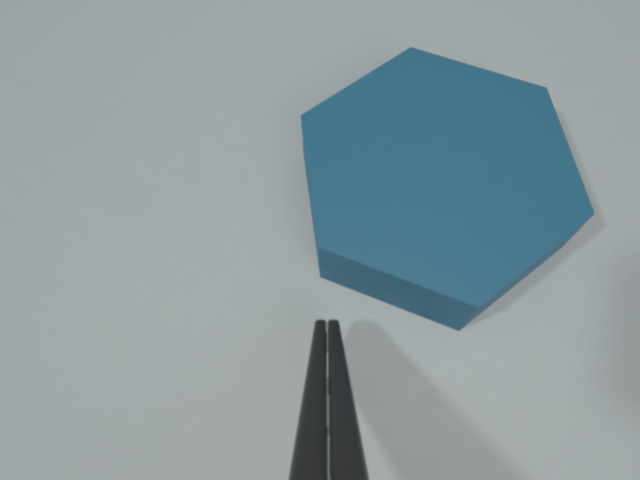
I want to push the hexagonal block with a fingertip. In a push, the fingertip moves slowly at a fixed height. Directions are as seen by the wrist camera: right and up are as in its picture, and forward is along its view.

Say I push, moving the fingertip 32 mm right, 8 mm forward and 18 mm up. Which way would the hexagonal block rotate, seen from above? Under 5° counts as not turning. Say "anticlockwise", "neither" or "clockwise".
anticlockwise

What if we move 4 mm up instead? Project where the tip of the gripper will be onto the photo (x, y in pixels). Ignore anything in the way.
(327, 325)

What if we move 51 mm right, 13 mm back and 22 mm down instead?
(541, 444)
